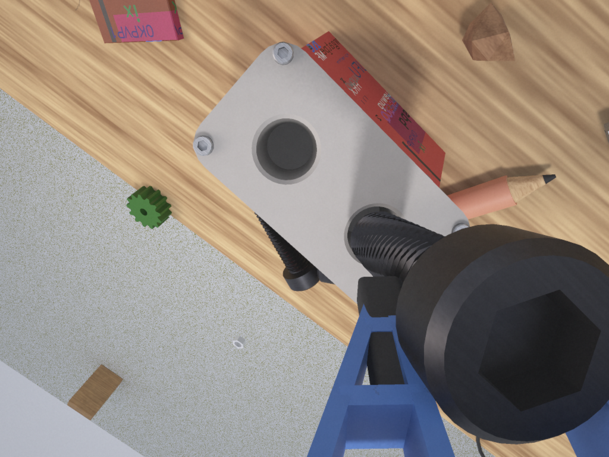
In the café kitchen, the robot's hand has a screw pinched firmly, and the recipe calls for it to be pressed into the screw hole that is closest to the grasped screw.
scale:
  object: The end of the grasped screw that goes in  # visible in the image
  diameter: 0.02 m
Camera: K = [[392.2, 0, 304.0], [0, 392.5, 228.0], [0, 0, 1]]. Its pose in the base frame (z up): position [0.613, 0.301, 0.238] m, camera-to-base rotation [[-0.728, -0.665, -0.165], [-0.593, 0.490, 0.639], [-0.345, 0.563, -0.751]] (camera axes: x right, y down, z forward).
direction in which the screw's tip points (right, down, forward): [-0.08, -0.16, 0.98]
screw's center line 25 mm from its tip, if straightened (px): (394, 261)

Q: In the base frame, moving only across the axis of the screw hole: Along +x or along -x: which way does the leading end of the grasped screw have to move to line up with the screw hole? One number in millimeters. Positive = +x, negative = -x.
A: -1.2

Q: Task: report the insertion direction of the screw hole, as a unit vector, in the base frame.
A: [0.00, 0.52, -0.86]
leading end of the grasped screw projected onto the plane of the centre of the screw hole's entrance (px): (373, 234)
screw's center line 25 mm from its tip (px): (400, 255)
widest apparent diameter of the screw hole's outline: 59 px
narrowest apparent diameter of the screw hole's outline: 55 px
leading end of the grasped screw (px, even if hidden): (377, 239)

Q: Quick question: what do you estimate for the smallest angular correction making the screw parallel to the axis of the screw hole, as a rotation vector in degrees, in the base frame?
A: [-6, 0, 0]
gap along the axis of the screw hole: 6.9 mm

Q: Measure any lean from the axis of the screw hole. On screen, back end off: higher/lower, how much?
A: Higher, 4°

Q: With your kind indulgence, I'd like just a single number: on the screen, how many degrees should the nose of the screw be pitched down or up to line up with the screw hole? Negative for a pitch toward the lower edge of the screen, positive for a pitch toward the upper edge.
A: +4°

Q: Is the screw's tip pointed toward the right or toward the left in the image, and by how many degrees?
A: Toward the left, 4°

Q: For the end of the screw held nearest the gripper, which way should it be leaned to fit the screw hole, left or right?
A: left
